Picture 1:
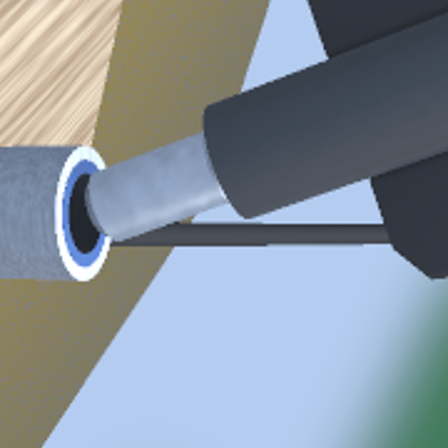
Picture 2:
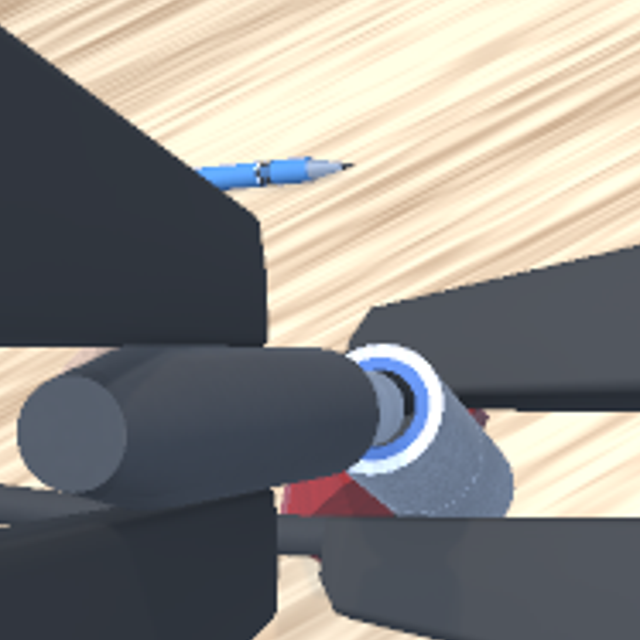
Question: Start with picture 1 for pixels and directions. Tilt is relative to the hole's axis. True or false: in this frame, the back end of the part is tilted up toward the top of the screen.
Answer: True

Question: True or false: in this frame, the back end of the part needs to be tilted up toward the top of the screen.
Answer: False

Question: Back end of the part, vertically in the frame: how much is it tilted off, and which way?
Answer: 19.1°, up
